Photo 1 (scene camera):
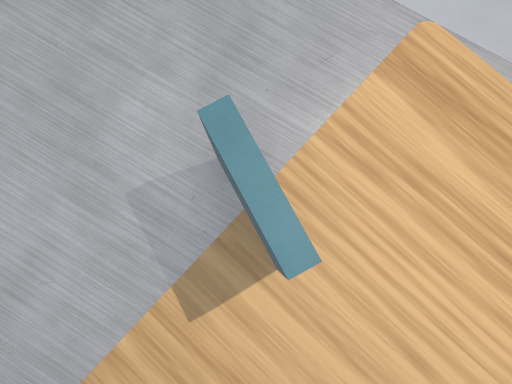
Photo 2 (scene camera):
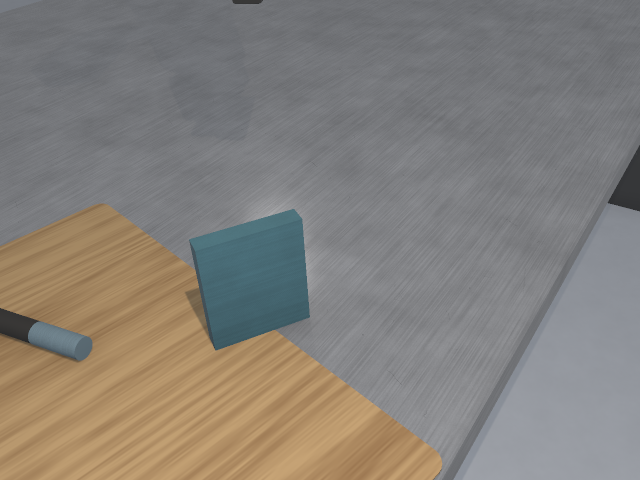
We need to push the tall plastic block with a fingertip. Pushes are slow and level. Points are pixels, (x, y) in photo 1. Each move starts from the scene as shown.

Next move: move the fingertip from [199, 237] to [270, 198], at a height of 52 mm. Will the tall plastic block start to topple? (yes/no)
yes

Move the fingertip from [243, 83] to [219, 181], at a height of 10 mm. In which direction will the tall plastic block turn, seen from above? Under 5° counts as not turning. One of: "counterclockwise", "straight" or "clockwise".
counterclockwise
